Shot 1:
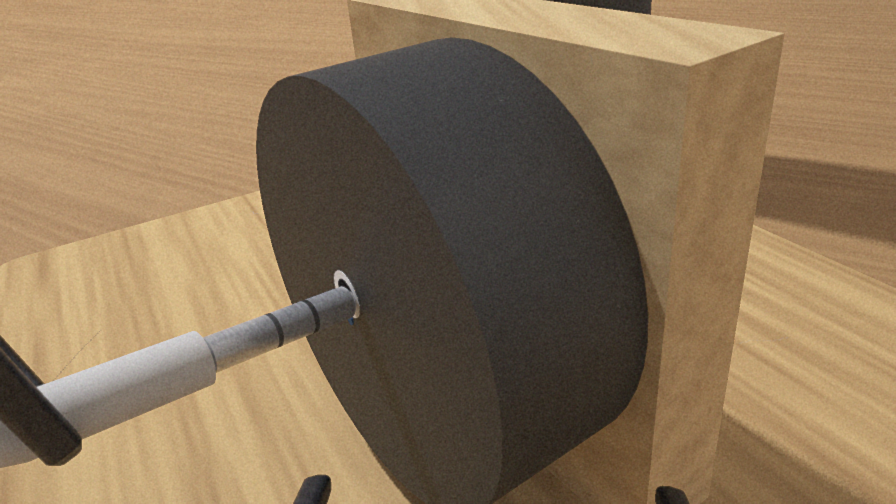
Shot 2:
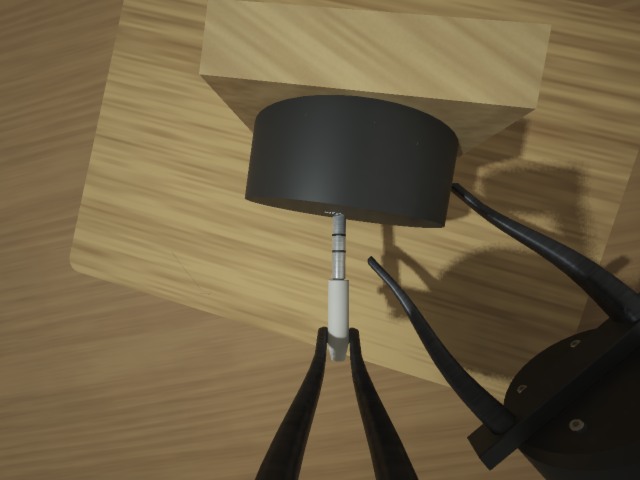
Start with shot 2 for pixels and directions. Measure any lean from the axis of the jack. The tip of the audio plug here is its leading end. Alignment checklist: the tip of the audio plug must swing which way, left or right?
right

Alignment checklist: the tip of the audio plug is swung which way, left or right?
left

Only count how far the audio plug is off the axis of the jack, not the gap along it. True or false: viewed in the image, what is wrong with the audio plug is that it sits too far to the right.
True

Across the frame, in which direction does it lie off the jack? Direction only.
right

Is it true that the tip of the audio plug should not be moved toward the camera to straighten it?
No
